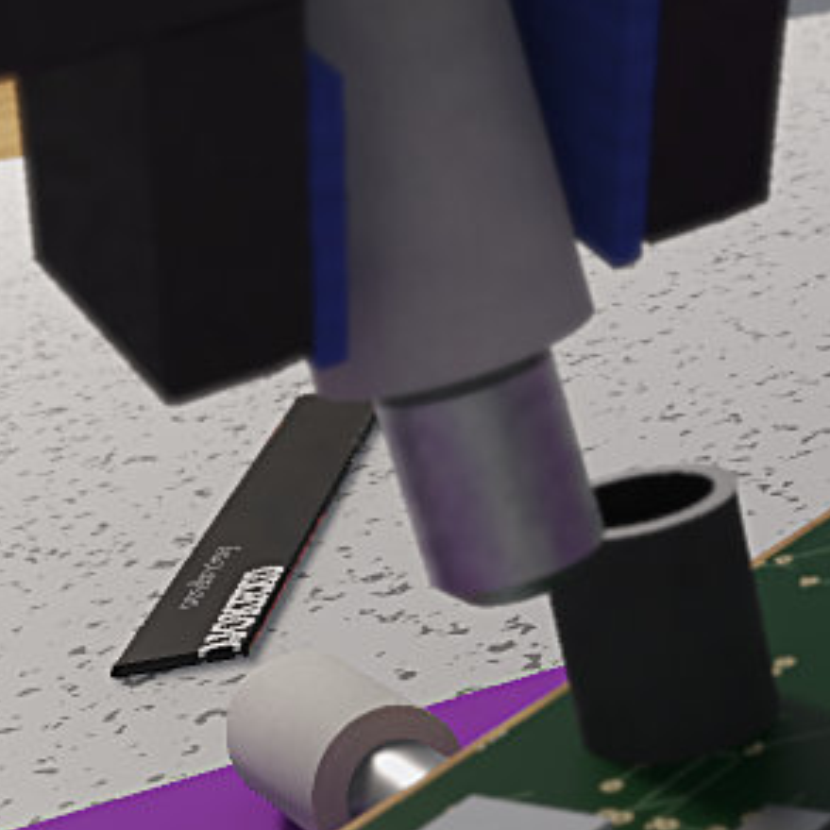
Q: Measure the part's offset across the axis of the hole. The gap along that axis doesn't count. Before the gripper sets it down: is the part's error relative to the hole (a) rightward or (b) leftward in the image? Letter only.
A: b

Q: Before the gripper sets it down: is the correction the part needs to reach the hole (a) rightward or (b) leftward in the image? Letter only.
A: a

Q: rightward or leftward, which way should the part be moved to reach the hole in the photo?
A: rightward

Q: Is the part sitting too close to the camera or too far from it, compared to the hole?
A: Too close

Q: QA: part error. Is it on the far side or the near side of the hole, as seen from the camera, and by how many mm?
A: Near side, 15.1 mm

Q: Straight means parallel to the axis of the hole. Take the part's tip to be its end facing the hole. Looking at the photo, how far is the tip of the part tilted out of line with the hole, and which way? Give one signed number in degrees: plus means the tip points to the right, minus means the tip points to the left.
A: 3°
